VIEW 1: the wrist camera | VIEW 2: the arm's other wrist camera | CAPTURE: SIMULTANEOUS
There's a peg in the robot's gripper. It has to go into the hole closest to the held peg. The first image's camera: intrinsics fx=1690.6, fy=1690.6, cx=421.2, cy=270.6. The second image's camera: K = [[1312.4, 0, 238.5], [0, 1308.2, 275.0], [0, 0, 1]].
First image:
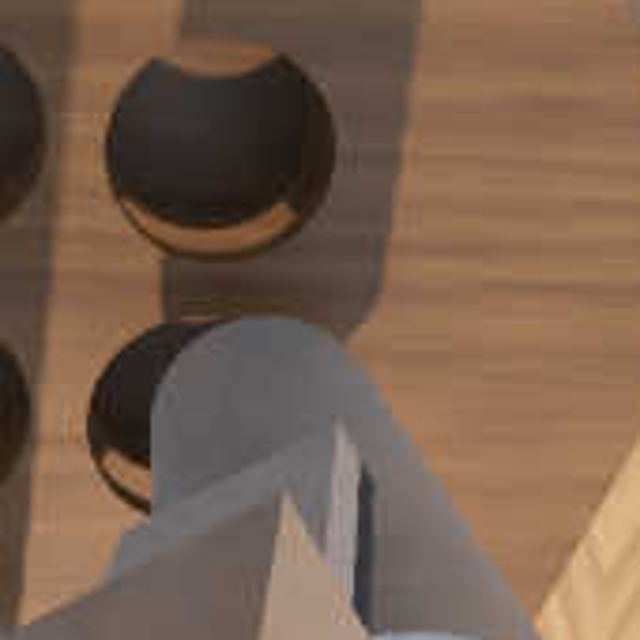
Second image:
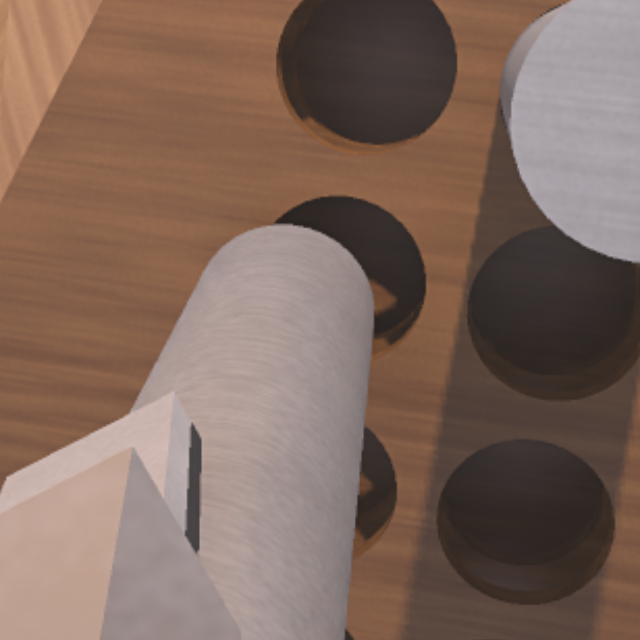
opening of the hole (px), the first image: (199, 422)
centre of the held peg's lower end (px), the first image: (265, 427)
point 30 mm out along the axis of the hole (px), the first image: (224, 511)
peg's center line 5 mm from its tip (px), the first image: (268, 437)
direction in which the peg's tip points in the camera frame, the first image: [-0.17, -0.14, 0.98]
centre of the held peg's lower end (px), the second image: (284, 311)
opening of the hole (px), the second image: (337, 282)
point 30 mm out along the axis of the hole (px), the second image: (315, 317)
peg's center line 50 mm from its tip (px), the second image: (247, 437)
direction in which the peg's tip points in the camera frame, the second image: [0.13, -0.30, 0.95]
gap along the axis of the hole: 11.6 mm
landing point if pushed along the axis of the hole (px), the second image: (294, 297)
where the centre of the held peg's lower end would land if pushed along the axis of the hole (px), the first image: (254, 397)

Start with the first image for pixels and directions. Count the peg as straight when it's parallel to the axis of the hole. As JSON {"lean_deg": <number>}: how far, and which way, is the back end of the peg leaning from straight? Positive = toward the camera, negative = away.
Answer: {"lean_deg": 8}

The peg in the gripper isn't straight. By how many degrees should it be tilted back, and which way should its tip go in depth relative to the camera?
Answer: 8°, tip toward the camera

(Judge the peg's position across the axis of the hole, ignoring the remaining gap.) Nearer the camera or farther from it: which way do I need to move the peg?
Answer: Farther from it.

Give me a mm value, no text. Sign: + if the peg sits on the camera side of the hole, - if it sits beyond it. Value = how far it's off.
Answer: 0.9

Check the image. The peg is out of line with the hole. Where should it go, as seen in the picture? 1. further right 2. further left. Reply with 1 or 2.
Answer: 2

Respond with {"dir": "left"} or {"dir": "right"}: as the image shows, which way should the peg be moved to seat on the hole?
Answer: {"dir": "left"}

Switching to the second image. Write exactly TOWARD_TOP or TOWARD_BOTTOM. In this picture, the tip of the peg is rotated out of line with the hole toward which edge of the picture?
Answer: TOWARD_TOP

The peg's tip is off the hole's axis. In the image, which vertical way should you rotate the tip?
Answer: Down
